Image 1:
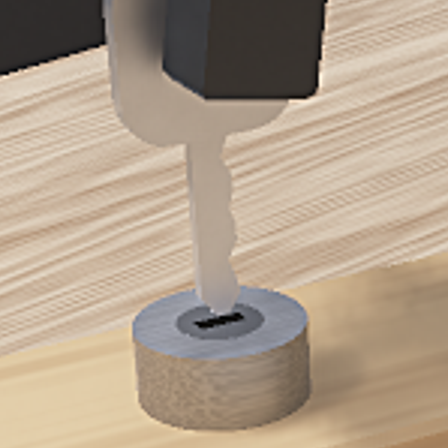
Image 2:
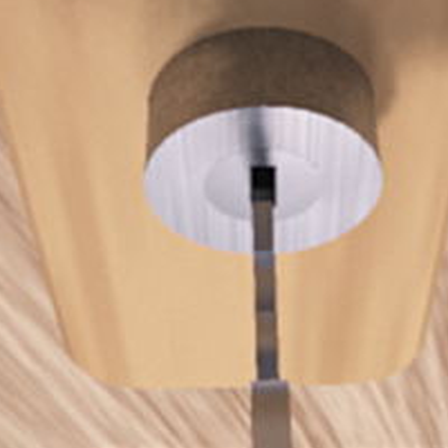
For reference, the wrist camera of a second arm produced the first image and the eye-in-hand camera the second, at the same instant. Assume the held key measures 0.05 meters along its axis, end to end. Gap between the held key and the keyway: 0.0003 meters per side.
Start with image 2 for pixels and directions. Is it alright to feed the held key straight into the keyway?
Yes. It's lined up and straight, so slide it straight in.
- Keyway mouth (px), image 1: (219, 321)
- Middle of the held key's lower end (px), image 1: (220, 312)
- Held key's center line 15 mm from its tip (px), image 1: (213, 208)
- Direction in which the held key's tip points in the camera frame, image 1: [0.05, 0.85, 0.53]
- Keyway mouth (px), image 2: (263, 186)
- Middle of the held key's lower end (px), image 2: (262, 194)
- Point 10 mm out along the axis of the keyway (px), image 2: (265, 268)
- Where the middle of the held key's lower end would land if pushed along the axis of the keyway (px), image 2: (261, 184)
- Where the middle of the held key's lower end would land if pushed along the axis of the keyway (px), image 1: (221, 320)
